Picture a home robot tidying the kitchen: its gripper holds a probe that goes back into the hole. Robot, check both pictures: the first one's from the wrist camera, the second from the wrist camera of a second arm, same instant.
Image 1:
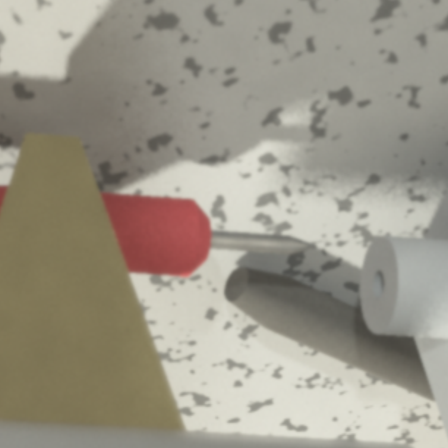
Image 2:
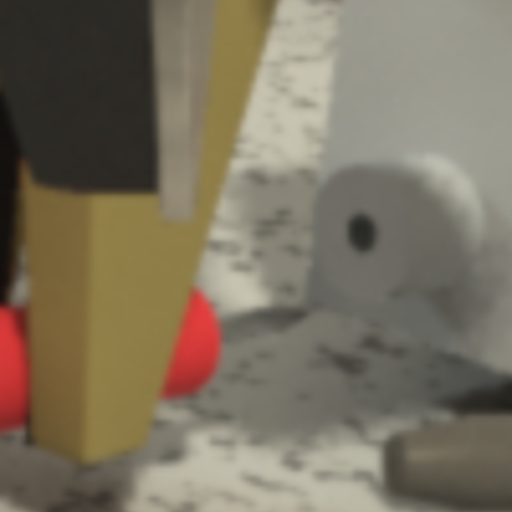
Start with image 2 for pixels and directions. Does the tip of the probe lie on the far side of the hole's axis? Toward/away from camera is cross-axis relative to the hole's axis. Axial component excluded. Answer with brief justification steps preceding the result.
Image 2: tip at (308, 312), hole at (361, 233)
Image 1: tip at (316, 246), hole at (378, 284)
Let g be the gap along the axis, d the offset away from image 2's camera, and s the offset downward in image 2
s ≈ 5.8 mm
In image 2 it looks 5.5 mm out along the axis: 0.67 g + 0.74 d - 0.01 s = 5.5
In image 1 it looks 7.4 mm out along the axis: 0.93 g - 0.15 d + 0.34 s = 7.4
Solving: g = 6.1 mm, d = 1.9 mm
Answer: Yes
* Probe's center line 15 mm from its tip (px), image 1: (195, 238)
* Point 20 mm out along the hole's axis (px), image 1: (211, 273)
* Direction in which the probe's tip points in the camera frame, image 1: [1.00, 0.07, 0.07]
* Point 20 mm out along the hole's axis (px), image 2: (198, 260)
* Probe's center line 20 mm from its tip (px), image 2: (140, 344)
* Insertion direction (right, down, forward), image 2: [0.63, -0.11, 0.77]
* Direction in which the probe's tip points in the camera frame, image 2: [0.63, -0.11, 0.77]
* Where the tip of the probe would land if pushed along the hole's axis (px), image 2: (357, 303)
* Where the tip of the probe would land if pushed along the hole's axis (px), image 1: (365, 250)
